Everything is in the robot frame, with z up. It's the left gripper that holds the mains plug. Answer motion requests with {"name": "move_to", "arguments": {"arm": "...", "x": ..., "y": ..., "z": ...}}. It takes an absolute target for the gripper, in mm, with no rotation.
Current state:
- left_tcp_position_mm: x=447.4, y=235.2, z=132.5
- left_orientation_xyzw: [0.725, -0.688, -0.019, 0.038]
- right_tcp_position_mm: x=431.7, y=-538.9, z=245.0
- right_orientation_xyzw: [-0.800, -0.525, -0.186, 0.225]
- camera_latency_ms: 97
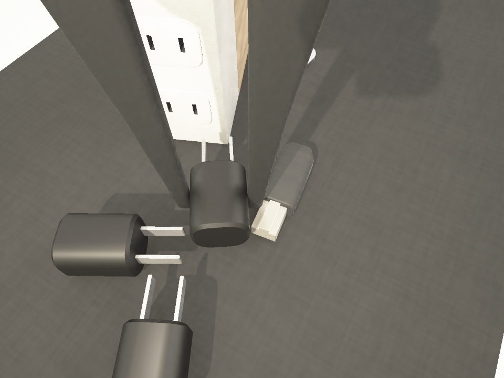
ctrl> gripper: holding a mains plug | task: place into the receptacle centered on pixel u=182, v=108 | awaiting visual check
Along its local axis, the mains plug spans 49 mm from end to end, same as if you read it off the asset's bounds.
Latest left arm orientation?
[0.725, -0.688, -0.019, 0.038]
